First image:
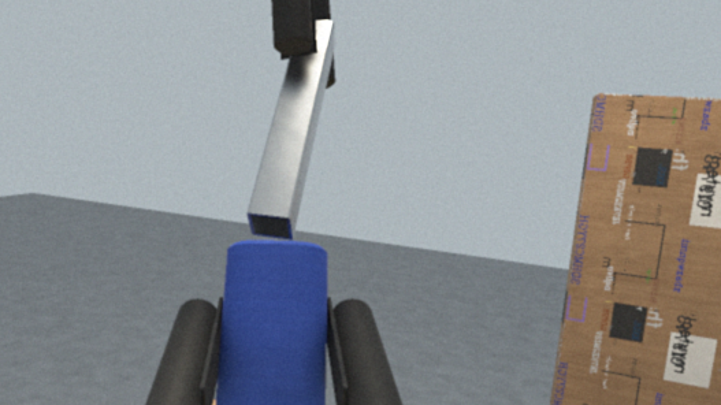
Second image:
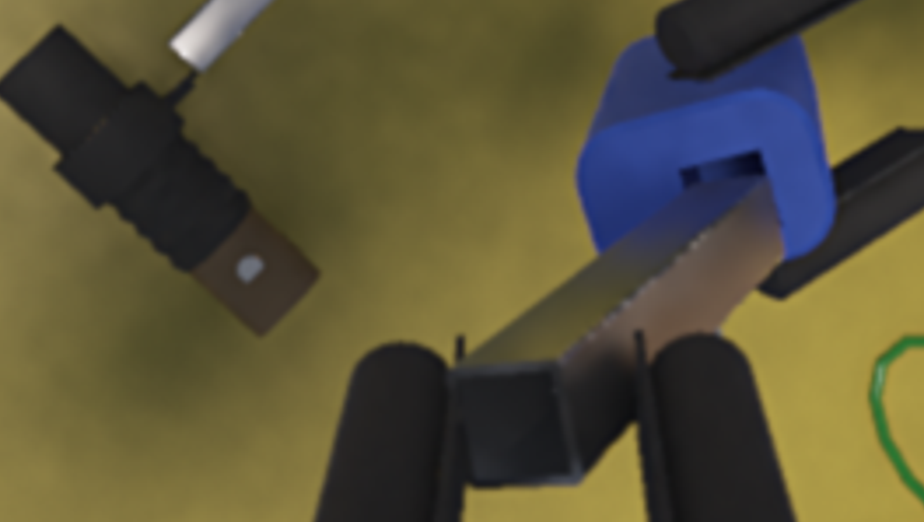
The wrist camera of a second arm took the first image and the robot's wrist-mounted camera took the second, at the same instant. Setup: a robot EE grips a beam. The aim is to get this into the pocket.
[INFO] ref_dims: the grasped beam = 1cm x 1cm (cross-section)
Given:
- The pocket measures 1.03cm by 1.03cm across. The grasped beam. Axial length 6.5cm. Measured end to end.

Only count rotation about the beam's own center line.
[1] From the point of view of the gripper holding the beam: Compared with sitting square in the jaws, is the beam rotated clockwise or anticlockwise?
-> Anticlockwise
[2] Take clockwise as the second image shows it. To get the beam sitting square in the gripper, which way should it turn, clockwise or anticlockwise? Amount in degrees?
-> Clockwise, 11°
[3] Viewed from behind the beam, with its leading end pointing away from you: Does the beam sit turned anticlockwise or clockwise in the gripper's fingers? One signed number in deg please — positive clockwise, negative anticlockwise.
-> -11
